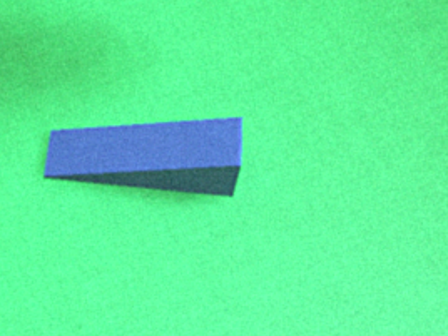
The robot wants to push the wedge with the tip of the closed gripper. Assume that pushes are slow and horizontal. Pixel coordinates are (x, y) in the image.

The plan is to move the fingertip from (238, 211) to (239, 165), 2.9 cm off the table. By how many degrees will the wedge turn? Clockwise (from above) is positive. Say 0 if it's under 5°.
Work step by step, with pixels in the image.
In the image, it goes mostly up.
The center of mass is at (167, 156). Projected to the push's height, it's at (170, 139).
The push's line passes right of the center of mass.
Pushing up, right of the center of mass, turns it counterclockwise.
Answer: -10
